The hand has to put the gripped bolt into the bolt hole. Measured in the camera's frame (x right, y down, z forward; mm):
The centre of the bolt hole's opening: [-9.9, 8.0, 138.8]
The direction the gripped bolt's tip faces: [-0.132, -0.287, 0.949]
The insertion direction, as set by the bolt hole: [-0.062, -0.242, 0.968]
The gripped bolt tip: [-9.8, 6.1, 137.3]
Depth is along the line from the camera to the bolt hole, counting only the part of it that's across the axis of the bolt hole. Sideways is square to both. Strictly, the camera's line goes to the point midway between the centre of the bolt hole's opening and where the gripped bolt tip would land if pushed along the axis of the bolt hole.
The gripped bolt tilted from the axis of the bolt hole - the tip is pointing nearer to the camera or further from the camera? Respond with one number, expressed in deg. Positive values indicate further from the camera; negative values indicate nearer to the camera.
-2.6

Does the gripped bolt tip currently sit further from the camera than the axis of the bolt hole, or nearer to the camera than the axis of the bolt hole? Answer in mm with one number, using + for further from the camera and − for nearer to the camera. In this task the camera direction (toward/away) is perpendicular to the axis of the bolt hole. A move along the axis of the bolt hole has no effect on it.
-2.2

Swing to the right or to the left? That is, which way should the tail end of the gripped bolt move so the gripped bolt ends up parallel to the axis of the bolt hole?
left
